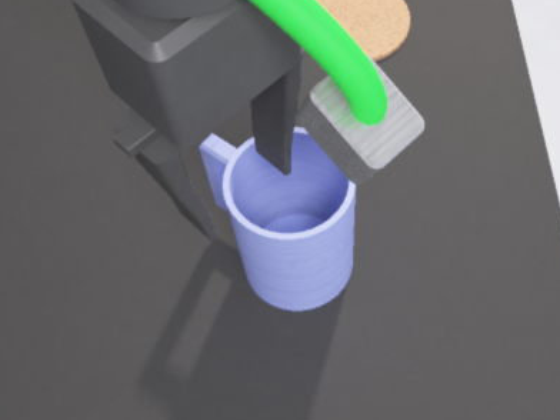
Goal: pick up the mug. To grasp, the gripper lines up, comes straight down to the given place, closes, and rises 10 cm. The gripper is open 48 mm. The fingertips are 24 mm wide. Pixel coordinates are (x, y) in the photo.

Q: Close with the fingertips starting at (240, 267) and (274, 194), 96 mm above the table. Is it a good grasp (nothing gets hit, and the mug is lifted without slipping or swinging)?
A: Yes.
